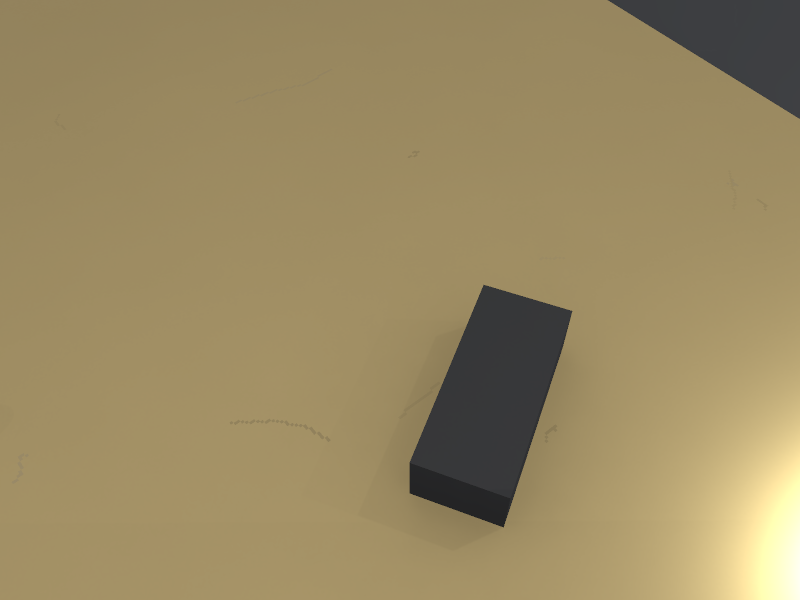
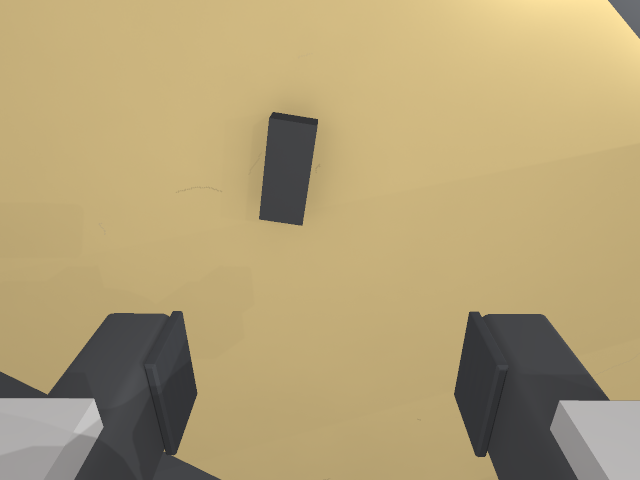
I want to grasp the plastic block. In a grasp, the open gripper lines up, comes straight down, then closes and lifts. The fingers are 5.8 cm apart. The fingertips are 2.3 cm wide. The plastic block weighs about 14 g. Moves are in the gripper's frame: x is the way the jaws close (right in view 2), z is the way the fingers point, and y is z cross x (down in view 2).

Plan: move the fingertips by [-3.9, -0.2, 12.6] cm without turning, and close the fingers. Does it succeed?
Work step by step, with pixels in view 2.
Open fingertips: [183, 170] and [304, 170]
Their height above the table: 0.4 cm
Way in: a finger hits the plastic block at [306, 152].
Answer: No
